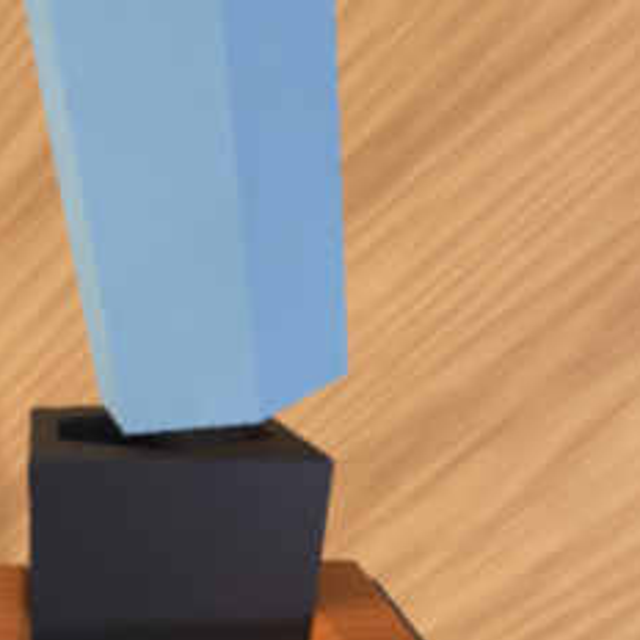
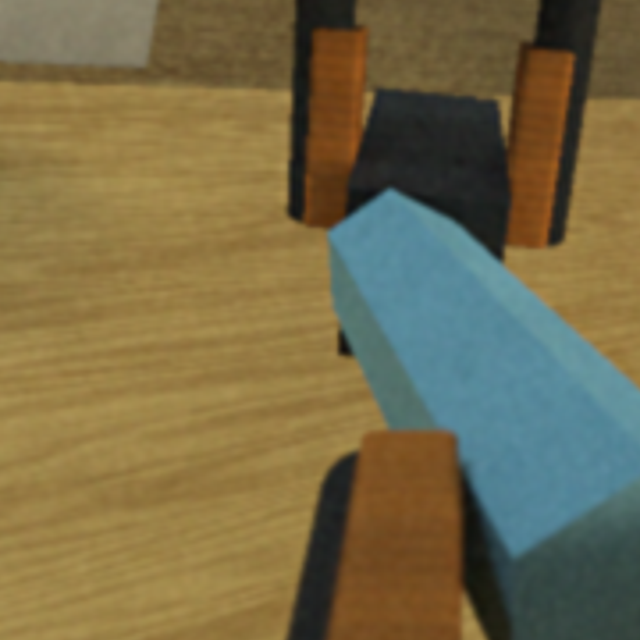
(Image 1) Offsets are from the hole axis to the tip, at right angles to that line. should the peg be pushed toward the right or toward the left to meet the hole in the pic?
toward the left
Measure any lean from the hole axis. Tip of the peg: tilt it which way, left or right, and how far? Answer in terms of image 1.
11° to the left
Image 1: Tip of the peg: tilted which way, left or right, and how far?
11° to the right
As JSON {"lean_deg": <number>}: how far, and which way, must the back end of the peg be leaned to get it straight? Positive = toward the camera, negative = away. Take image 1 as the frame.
{"lean_deg": -9}
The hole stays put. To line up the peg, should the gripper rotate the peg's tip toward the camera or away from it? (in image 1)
Rotate the tip 9° toward the camera.
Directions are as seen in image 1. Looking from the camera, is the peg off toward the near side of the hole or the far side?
Near side
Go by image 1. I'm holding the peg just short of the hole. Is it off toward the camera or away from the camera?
It's off toward the camera.
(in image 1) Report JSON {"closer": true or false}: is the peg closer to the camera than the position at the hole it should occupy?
{"closer": true}
